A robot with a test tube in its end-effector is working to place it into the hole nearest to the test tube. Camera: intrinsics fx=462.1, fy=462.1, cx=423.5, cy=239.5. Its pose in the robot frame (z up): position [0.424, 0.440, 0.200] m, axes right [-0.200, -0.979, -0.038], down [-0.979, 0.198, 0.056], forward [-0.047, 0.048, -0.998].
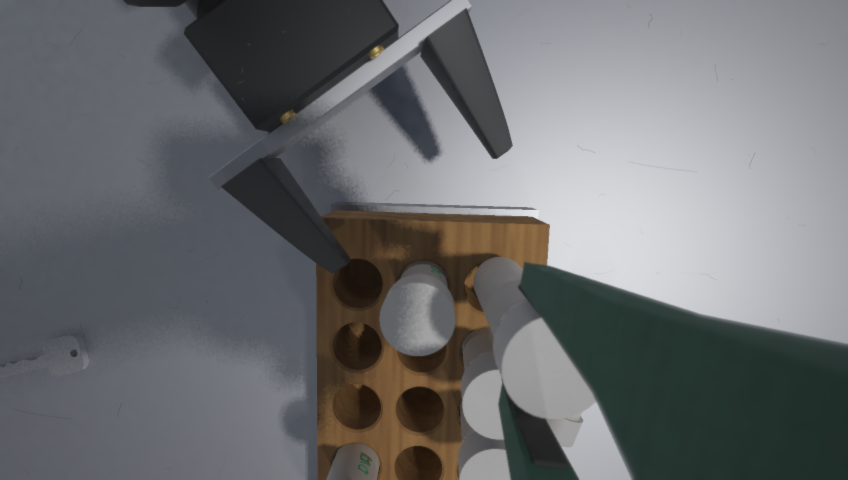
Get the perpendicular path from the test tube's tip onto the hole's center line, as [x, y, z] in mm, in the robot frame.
[-4.2, 3.4, -0.4]
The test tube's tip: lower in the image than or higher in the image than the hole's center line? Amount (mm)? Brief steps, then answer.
Tip at (498, 281), hole at (489, 288)
Gap along the axis ≈ 8.1 mm
Pushed straight in, it lands at (496, 276)
Its miss has a component of 11.9 px up in the image
Scale that way ≈ 2.5 px/mm
Offset = 11.9 / 2.5 = 4.8 mm
So: Higher, 4.8 mm
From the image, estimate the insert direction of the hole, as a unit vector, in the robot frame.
[0.08, -0.02, -1.00]
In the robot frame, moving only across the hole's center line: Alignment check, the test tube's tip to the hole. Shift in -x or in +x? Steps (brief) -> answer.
Move right ≈ -2.4 mm, along [-0.20, -0.98, 0.00]
Move down in the image ≈ 4.8 mm, along [-0.98, 0.20, -0.08]
x: -2.4 × -0.2 + 4.8 × -0.98 = -4.2 mm
So: -x
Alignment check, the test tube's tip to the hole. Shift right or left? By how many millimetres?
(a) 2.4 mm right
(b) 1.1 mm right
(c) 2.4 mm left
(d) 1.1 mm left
c
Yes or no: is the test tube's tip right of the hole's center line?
Yes
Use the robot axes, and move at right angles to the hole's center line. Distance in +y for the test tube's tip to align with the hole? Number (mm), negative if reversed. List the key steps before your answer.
Move right ≈ -2.4 mm, along [-0.20, -0.98, 0.00]
Move down in the image ≈ 4.8 mm, along [-0.98, 0.20, -0.08]
y: -2.4 × -0.98 + 4.8 × 0.2 = 3.3 mm
So: +3.3
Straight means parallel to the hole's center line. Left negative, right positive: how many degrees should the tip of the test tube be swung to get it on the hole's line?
2°
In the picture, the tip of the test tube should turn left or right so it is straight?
right
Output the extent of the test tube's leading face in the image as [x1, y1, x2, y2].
[475, 259, 521, 303]
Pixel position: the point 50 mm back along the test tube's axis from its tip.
(528, 326)
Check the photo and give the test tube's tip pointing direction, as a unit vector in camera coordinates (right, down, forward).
[0.00, -0.15, 0.99]
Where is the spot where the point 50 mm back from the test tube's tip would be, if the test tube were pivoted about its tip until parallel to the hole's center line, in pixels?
(521, 324)
